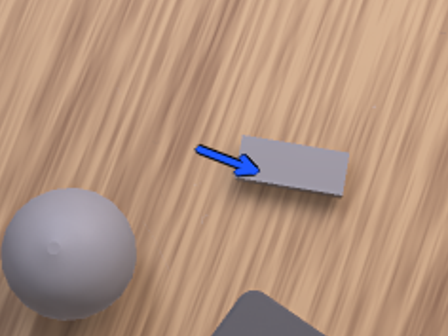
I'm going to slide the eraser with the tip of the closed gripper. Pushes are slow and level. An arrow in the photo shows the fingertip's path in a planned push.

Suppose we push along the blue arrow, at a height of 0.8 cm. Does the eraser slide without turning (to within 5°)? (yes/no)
no

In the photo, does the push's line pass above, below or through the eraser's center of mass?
Below it

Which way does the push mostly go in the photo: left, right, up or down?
right

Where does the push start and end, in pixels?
From (199, 149) to (254, 170)
